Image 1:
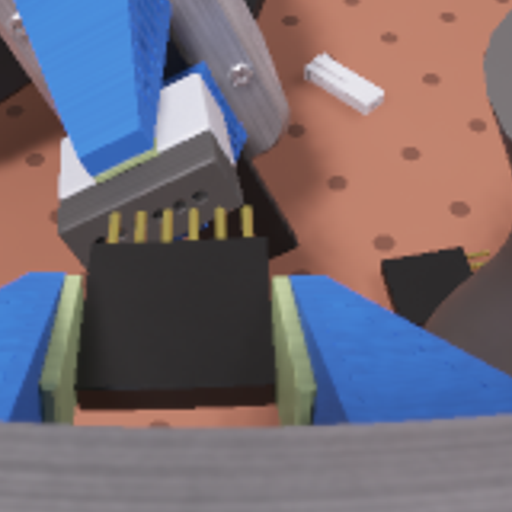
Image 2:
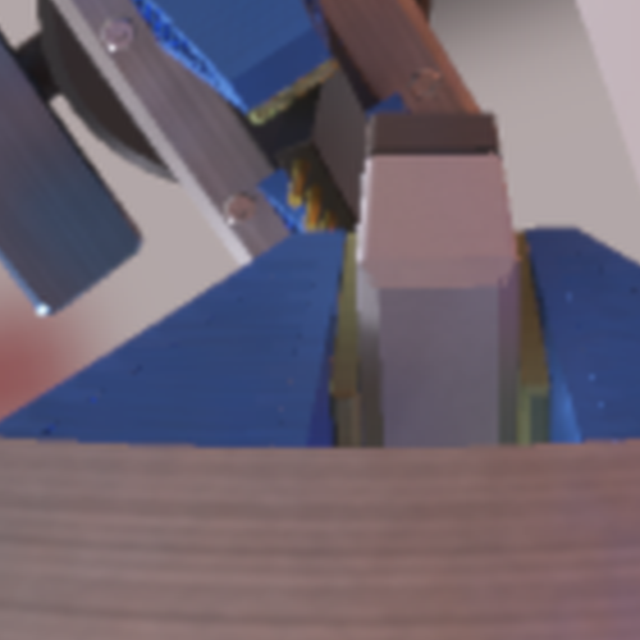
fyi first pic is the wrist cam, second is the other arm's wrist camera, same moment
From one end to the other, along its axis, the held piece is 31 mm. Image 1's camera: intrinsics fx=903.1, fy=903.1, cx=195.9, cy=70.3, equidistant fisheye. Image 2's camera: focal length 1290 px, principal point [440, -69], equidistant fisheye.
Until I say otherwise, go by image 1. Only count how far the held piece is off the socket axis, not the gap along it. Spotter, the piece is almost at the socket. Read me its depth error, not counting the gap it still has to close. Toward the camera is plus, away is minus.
+13.3 mm

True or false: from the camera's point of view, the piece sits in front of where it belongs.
True

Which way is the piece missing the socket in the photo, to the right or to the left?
It's missing it to the right.

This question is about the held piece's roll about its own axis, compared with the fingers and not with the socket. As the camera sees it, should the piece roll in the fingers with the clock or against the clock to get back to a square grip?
with the clock

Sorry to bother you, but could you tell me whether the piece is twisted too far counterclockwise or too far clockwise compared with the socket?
Clockwise

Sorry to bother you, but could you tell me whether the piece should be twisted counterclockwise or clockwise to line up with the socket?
Counterclockwise

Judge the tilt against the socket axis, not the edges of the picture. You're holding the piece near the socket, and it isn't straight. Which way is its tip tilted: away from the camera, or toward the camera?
toward

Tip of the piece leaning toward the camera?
Yes

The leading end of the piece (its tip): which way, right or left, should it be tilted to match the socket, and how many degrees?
Left, 6°

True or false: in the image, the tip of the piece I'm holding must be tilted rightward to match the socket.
False

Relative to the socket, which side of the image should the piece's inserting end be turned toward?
Left
